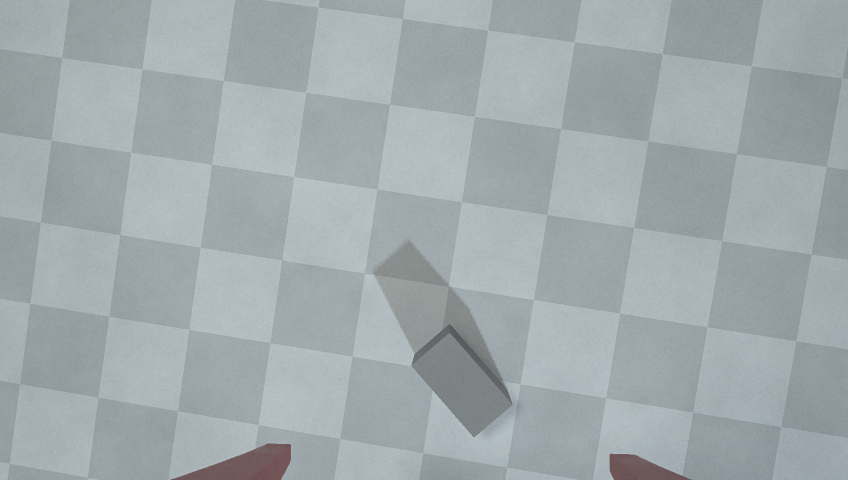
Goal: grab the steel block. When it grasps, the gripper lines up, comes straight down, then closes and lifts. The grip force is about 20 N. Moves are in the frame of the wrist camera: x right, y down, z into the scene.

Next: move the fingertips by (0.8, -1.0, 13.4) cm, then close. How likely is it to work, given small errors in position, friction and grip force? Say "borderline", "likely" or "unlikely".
unlikely

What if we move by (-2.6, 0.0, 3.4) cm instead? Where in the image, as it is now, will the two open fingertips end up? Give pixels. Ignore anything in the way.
(239, 414) and (498, 421)

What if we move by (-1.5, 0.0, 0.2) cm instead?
(241, 448) and (553, 458)

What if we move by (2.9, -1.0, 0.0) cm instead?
(392, 417) and (713, 426)

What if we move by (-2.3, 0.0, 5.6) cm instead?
(266, 395) and (498, 401)

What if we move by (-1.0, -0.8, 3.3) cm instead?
(284, 390) and (545, 397)
